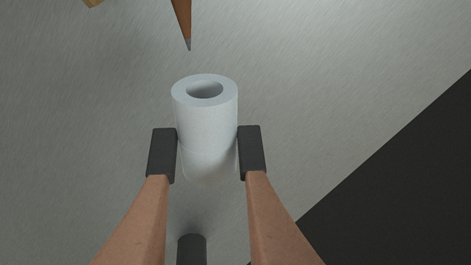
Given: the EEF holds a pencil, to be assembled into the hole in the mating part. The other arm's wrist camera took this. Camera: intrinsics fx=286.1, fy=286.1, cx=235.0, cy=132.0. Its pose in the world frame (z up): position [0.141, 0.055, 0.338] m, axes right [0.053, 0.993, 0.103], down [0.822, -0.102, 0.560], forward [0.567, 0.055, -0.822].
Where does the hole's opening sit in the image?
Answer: (204, 88)
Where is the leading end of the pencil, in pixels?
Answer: (189, 50)
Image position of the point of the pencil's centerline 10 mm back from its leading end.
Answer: (184, 22)
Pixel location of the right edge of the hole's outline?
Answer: (223, 87)
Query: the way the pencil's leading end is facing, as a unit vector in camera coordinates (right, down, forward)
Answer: [0.05, 0.73, 0.68]
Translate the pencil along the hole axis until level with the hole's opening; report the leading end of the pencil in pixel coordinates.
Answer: (192, 81)
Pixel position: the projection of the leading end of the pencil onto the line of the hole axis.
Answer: (202, 56)
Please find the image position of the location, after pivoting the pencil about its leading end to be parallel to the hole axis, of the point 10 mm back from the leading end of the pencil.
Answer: (186, 21)
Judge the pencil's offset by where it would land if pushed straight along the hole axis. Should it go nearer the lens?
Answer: Yes
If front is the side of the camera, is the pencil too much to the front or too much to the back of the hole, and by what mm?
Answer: Too much to the back, 5.9 mm.
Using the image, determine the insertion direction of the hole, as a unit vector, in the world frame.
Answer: [1.00, -0.05, -0.07]
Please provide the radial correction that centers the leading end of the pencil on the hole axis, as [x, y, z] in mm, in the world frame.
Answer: [0.6, 4.4, 5.7]
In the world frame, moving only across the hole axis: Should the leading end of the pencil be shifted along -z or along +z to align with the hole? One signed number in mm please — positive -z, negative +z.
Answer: -5.7
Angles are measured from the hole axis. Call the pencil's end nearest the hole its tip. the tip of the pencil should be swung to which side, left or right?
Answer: left
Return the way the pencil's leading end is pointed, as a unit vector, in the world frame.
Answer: [0.99, 0.01, -0.14]
